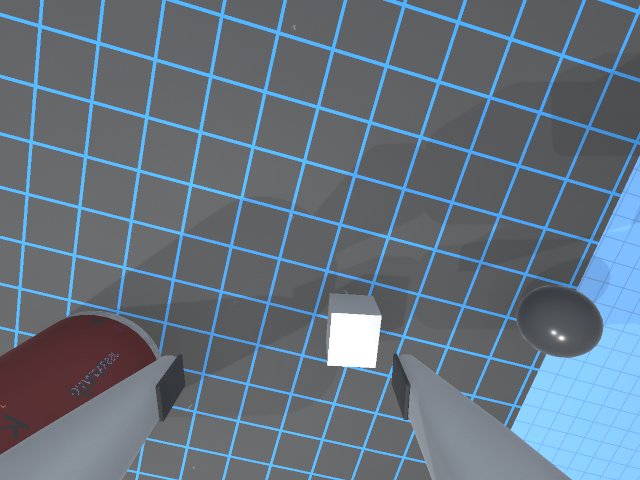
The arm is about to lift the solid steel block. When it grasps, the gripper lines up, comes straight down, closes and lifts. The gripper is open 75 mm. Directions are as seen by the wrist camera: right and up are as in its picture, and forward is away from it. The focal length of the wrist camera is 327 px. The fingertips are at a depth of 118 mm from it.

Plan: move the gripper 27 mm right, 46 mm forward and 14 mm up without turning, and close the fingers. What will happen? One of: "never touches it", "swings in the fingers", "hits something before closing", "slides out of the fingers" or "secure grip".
secure grip

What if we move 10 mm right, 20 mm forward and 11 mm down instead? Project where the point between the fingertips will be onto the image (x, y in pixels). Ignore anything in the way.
(316, 375)

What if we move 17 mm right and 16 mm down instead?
(335, 414)

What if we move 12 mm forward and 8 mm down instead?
(291, 376)

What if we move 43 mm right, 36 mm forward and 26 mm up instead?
(387, 282)
